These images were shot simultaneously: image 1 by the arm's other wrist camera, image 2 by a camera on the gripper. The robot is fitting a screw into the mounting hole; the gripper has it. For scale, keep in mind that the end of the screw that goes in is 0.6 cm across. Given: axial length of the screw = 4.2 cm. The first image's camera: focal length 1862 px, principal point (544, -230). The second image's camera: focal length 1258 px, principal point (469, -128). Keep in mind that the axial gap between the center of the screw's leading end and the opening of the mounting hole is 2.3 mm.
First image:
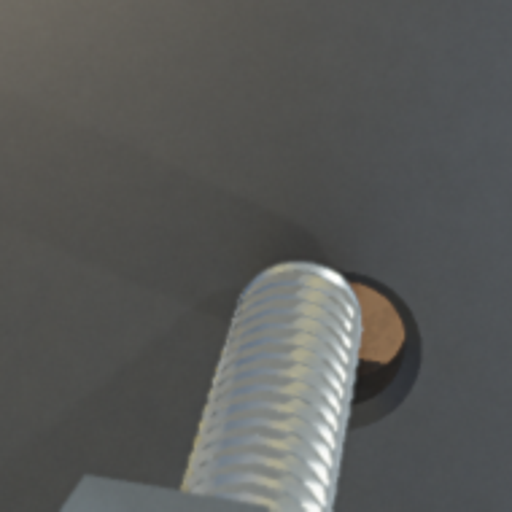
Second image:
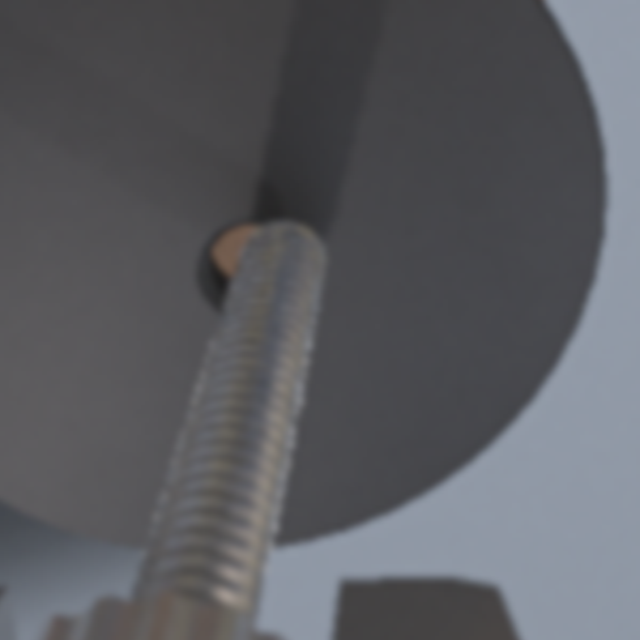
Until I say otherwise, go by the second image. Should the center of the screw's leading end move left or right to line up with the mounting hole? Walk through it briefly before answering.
Tip at (284, 257), mounting hole at (252, 271)
Gap along the axis ≈ 2.3 mm
Pushed straight in, it lands at (284, 241)
Its miss has a component of 30.4 px right
Scale that way ≈ 14.29 px/mm
Offset = 30.4 / 14.29 = 2.1 mm
Answer: Left
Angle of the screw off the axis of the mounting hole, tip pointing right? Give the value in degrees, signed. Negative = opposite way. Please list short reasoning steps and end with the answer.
Tip at (284, 257)
30 mm back along its center line: (196, 599)
If it were straight, that would be at (278, 592)
The difference has a component of 82.3 px left
At about 22.18 px/mm, that's 82.3 / 22.18 = 3.7 mm
Its back end leans asin(3.7 / 30) = 7° that way, so its tip points right
Answer: +7
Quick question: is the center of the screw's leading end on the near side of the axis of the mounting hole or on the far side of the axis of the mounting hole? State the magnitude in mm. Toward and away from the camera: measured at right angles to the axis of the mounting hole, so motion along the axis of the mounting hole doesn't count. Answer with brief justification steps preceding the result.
The second image: tip at (284, 257), mounting hole at (252, 271)
The first image: tip at (299, 316), mounting hole at (339, 351)
Let g be the gap along the axis, d the offset away from the second image's camera, and s the offset to the right in the second image
s ≈ 2.1 mm
In the second image it looks -0.9 mm out along the axis: 0.5 g + 0.87 d - 0.02 s = -0.9
In the first image it looks -2.1 mm across the axis (right is positive): 1.0 d + 0.1 s = -2.1
Solving: g = 2.3 mm, d = -2.3 mm
Answer: Near side, 2.3 mm
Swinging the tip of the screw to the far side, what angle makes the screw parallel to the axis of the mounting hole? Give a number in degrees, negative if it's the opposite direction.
+1
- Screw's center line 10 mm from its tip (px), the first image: (271, 439)
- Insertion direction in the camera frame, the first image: [-0.03, -0.10, 0.99]
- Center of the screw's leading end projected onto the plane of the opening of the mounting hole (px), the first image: (304, 297)
